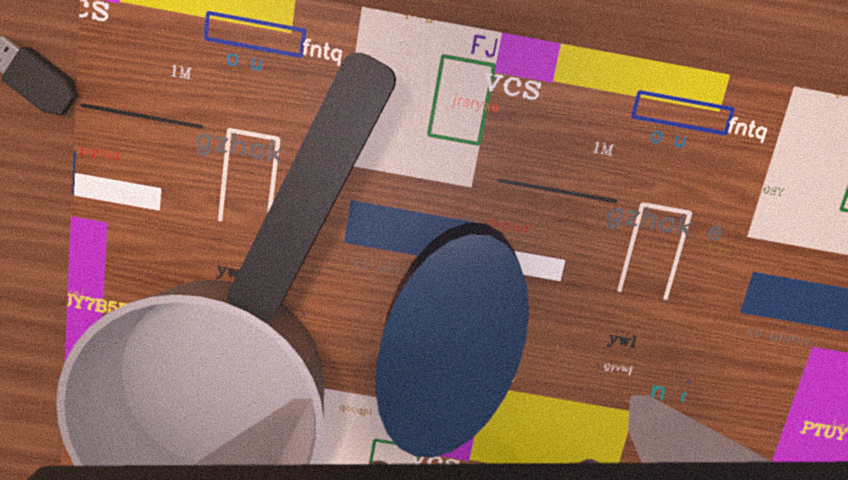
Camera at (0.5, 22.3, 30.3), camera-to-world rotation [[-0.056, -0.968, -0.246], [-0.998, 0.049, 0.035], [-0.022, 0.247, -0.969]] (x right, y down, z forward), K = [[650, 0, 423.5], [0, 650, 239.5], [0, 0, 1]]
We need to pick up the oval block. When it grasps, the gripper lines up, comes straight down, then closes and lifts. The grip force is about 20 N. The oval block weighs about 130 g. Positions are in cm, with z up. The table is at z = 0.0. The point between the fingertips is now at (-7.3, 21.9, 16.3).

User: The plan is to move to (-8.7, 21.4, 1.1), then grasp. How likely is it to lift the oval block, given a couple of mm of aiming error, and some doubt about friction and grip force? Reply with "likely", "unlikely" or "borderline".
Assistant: borderline

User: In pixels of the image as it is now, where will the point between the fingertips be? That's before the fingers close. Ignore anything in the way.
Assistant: (467, 275)

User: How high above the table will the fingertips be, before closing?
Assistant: 1.1 cm
